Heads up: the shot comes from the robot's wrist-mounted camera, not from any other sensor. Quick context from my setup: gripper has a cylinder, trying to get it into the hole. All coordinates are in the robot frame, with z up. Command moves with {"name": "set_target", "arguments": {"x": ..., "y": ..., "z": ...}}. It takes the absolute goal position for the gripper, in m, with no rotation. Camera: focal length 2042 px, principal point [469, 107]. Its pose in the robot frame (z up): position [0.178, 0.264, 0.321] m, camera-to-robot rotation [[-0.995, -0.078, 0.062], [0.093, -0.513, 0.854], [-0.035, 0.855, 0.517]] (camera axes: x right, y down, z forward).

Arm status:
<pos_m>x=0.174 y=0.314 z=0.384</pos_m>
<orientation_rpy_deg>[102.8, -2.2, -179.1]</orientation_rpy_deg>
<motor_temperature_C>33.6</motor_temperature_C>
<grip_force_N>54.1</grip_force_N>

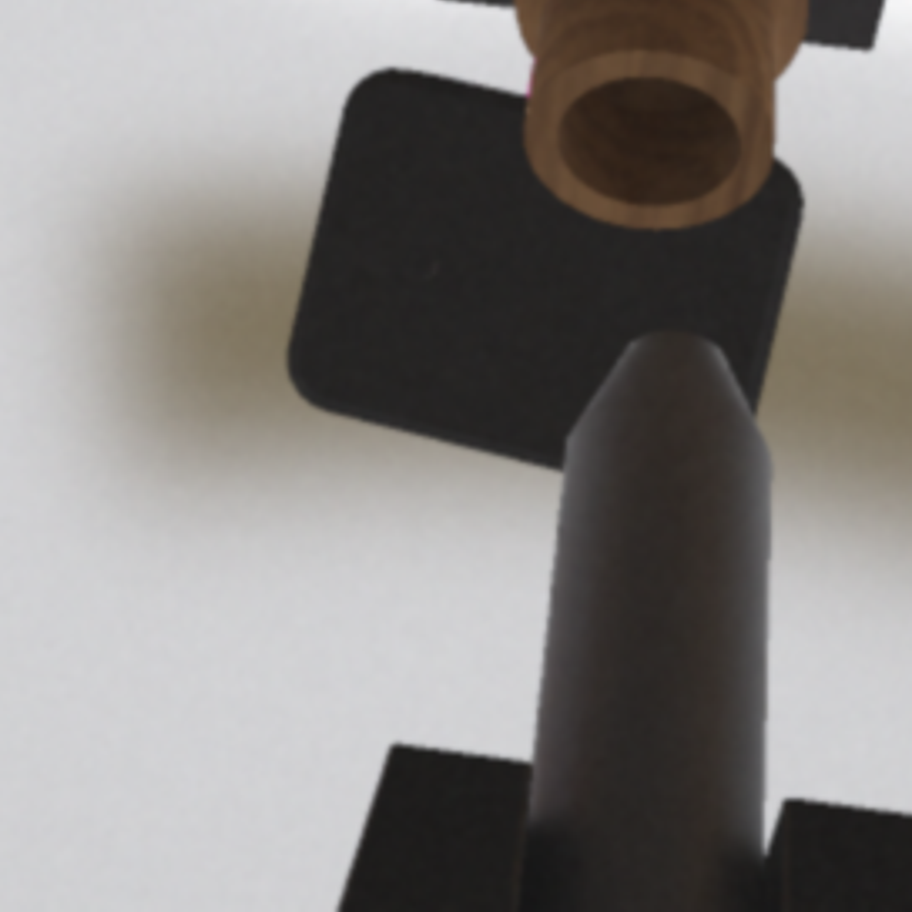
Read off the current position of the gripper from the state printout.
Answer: x=0.174 y=0.314 z=0.384
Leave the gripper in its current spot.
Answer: {"name": "set_target", "arguments": {"x": 0.174, "y": 0.314, "z": 0.384}}
